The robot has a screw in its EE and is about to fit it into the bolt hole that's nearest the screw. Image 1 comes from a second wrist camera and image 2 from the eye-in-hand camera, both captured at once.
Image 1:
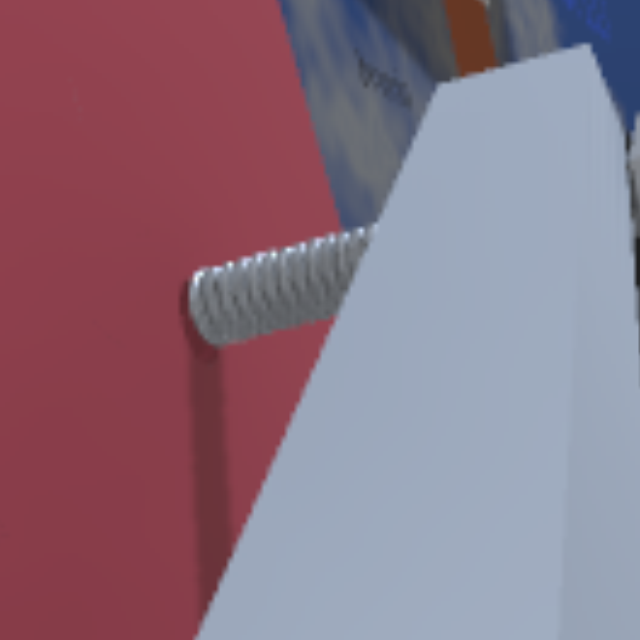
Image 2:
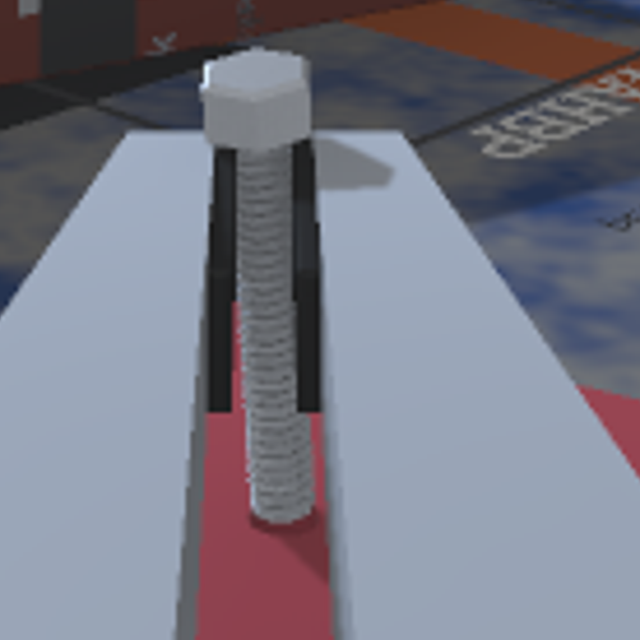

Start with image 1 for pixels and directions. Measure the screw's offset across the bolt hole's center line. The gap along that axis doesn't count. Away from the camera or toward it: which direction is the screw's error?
Away from the camera.
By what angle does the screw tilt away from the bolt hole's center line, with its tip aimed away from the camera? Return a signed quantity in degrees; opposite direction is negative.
6.4
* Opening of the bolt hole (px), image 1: (200, 322)
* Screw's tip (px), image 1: (208, 308)
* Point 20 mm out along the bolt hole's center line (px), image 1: (509, 241)
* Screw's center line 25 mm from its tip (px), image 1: (583, 210)
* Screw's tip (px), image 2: (283, 503)
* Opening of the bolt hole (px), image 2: (284, 516)
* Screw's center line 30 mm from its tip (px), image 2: (258, 121)
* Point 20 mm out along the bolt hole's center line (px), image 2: (284, 250)
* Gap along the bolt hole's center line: 0 mm
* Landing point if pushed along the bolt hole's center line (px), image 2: (283, 509)
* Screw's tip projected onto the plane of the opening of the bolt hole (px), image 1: (202, 310)
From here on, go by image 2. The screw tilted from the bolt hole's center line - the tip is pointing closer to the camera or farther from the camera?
Farther
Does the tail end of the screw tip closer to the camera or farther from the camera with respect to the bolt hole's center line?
Closer
